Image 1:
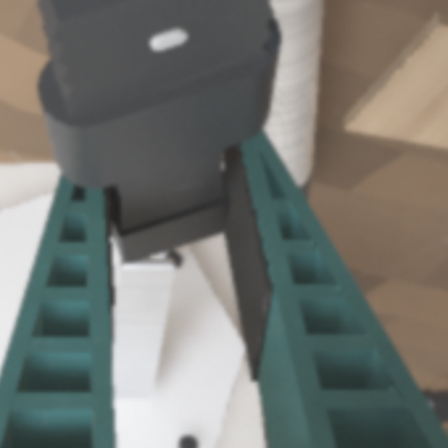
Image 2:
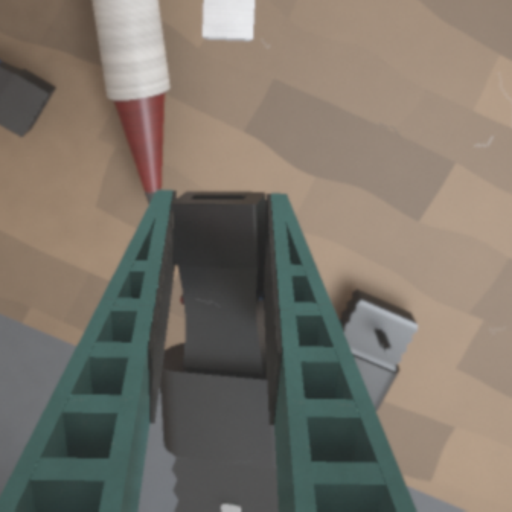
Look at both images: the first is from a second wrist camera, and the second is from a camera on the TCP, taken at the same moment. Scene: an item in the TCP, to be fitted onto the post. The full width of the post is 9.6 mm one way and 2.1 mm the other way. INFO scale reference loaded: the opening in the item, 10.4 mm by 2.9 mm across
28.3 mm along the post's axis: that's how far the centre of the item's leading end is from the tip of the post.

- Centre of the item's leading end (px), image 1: (166, 223)
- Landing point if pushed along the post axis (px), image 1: (153, 308)

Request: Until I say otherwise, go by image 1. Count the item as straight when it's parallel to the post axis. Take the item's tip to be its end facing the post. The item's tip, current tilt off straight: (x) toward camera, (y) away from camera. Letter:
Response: y

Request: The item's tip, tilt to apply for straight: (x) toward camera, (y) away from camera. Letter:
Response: x

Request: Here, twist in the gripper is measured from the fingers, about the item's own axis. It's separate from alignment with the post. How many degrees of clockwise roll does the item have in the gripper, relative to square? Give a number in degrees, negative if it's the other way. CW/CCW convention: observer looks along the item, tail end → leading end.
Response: -17
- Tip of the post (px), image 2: (227, 39)

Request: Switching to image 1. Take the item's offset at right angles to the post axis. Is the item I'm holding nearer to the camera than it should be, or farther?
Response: It's nearer than it should be.

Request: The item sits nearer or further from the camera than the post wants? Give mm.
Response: Nearer, 9 mm.
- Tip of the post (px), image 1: (147, 262)
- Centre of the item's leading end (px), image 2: (218, 197)
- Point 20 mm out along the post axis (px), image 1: (155, 202)
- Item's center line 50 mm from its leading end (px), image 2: (234, 466)
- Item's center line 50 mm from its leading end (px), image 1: (158, 38)
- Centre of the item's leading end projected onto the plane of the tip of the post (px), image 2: (224, 46)
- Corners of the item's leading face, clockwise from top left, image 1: (104, 215), (207, 181), (228, 232), (123, 267)

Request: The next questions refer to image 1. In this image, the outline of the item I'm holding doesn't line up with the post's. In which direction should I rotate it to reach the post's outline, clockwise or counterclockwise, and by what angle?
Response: Clockwise, 16°.
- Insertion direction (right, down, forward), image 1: [0.01, 0.55, 0.84]

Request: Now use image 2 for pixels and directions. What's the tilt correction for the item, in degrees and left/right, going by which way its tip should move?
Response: 6° right

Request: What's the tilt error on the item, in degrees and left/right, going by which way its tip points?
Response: 6° left

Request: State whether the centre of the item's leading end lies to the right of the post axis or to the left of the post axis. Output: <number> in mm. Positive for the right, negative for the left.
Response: -1

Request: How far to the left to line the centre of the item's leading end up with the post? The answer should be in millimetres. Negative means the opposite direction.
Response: -1
